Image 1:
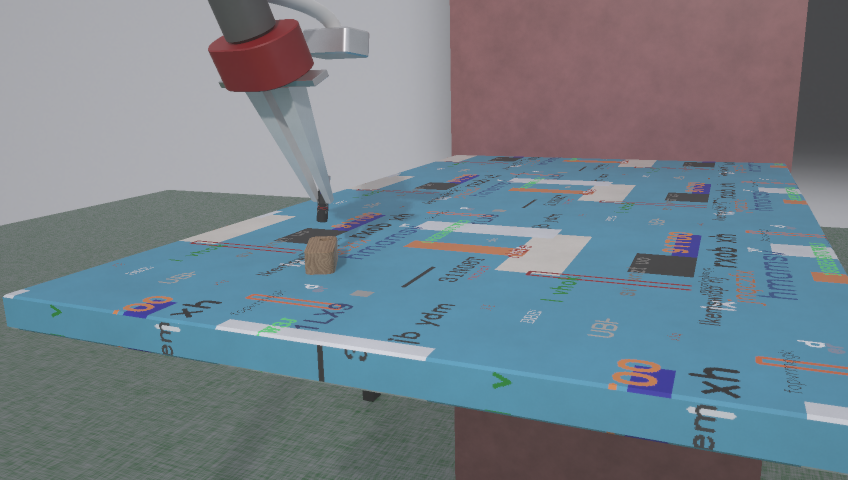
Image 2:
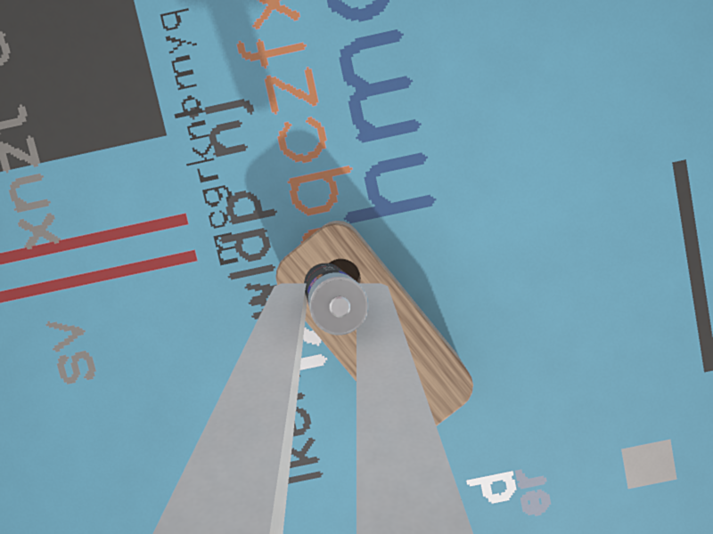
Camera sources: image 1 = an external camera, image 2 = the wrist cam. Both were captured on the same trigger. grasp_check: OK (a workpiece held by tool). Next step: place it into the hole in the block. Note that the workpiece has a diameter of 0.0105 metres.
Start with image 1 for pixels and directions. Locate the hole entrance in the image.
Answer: (325, 239)
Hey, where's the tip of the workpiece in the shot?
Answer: (322, 221)
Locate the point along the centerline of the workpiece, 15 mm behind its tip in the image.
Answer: (322, 205)
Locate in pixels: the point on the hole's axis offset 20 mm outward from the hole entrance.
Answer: (323, 218)
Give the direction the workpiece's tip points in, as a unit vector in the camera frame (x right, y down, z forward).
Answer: [-0.10, 0.96, 0.25]
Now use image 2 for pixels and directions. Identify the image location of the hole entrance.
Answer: (341, 278)
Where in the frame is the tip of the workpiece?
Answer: (325, 283)
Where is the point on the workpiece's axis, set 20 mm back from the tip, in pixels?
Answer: (330, 292)
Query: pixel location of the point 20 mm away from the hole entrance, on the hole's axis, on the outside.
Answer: (338, 288)
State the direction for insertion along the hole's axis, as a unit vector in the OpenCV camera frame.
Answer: [0.00, -0.11, 0.99]
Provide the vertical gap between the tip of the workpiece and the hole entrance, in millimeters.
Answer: 17.2 mm
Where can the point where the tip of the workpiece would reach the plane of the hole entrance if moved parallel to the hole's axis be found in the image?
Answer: (328, 275)
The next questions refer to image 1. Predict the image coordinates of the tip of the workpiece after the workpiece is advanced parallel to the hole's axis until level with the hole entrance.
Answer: (322, 238)
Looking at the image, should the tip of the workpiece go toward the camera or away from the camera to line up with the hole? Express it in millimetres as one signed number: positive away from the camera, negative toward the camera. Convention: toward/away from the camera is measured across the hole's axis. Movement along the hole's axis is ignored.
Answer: -3.1
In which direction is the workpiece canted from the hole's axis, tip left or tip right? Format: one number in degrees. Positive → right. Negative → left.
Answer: -7
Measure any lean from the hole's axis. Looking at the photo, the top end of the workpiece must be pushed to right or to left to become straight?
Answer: left
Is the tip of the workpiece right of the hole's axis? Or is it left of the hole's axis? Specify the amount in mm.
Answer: Left, 1.9 mm
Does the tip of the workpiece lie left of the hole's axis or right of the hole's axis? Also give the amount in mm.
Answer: Left, 1.9 mm
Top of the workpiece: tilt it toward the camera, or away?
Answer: Away
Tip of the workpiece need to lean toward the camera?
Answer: Yes
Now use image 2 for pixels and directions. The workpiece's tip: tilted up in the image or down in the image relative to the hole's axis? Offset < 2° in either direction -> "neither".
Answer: Down
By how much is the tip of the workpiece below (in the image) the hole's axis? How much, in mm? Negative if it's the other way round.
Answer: -0.9
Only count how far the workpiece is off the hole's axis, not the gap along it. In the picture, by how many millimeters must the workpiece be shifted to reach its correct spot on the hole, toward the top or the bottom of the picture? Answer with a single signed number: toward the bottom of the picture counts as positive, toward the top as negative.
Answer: +0.9 mm
